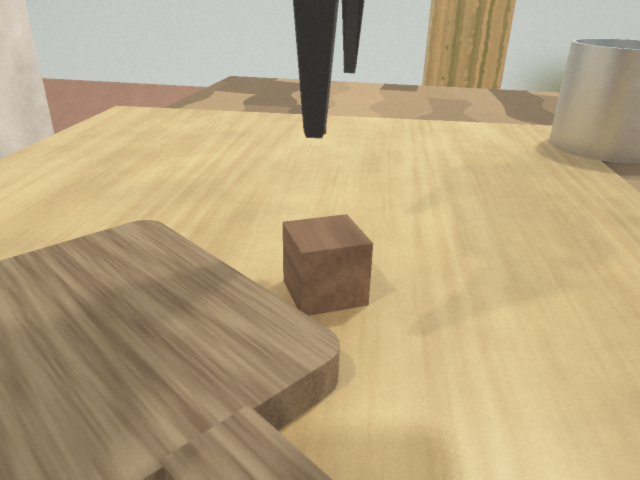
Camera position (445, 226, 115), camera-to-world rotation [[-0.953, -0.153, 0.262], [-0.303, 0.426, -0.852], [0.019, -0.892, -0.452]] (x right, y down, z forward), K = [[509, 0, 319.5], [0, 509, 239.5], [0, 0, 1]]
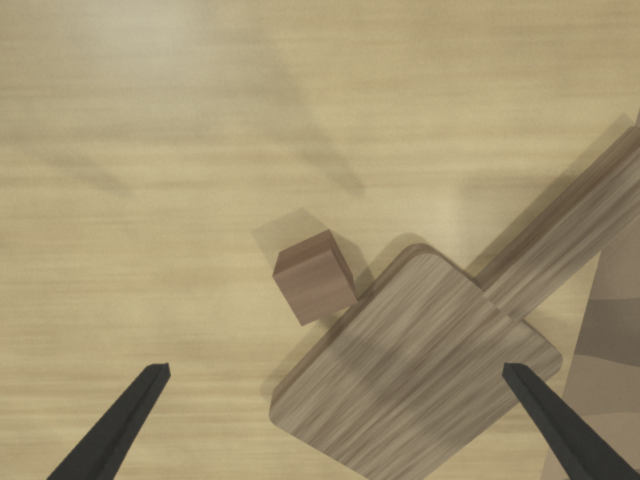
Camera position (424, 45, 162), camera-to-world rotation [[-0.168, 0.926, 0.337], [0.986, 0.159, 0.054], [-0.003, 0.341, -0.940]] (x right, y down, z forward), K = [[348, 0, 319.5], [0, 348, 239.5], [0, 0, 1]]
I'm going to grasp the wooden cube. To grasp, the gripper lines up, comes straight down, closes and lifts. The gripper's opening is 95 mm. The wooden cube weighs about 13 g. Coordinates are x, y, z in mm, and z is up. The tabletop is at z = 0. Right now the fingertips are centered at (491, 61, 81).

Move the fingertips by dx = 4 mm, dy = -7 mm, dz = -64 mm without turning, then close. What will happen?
It's held firmly, and lifts cleanly.

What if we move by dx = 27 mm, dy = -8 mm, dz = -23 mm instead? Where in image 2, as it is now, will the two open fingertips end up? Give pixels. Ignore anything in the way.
(172, 380) and (426, 380)

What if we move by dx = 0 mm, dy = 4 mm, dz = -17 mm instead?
(203, 334) and (488, 334)

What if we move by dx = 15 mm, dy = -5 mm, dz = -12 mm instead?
(168, 378) and (453, 378)
